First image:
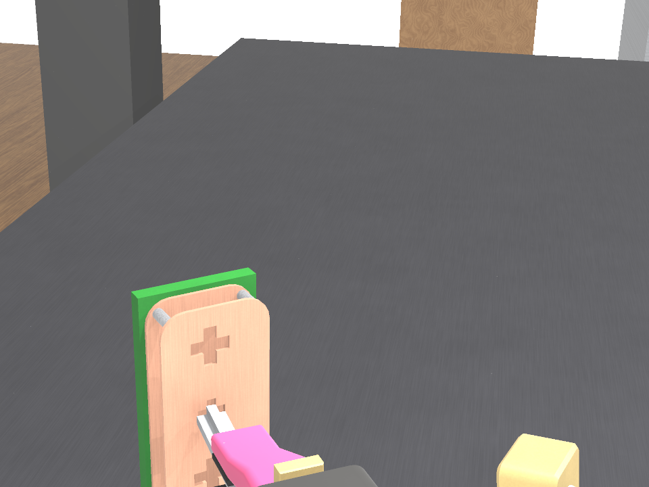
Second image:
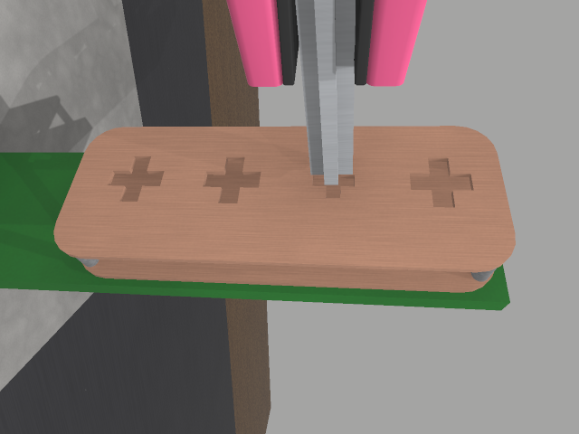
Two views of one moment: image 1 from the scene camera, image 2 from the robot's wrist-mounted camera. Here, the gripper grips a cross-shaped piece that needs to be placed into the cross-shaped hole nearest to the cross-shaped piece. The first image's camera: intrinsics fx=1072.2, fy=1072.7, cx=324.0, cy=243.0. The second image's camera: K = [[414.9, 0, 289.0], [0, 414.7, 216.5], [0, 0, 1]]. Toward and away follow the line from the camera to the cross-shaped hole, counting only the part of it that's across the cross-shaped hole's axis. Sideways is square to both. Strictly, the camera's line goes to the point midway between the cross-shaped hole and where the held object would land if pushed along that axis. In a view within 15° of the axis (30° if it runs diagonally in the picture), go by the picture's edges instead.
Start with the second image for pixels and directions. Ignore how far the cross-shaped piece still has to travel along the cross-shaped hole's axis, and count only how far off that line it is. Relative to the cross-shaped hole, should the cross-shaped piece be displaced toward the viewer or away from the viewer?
Toward the viewer
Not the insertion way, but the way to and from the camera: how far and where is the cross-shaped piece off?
1.6 mm too far from the camera
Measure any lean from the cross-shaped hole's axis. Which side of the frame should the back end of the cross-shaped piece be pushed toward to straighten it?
Right
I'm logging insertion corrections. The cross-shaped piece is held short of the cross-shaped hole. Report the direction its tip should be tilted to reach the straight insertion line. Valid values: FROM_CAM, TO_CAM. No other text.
FROM_CAM
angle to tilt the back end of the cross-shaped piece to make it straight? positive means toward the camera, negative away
+10°
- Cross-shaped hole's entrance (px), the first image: (211,412)
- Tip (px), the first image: (210,416)
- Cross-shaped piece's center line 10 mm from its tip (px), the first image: (216,429)
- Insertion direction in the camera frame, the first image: [-0.51, -0.34, 0.79]
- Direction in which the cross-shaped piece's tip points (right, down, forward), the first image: [-0.35, -0.39, 0.85]
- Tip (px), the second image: (331,171)
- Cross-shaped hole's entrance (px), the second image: (333,180)
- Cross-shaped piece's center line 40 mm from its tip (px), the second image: (327,45)
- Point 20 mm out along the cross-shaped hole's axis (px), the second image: (333,136)
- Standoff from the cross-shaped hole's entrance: 2.4 mm
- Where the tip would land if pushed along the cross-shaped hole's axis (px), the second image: (331,176)
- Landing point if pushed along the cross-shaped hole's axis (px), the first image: (208,414)
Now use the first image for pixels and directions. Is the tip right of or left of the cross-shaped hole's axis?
Left
